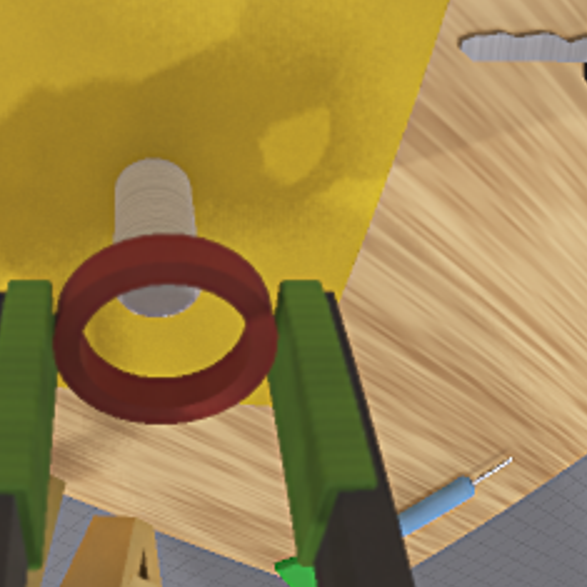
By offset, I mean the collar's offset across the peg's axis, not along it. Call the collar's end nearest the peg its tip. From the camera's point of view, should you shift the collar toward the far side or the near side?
The far side
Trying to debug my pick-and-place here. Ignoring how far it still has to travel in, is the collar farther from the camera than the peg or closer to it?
Closer
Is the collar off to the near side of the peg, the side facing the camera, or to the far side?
near
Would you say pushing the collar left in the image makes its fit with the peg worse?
No
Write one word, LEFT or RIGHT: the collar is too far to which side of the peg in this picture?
RIGHT
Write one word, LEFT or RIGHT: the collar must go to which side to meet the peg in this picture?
LEFT
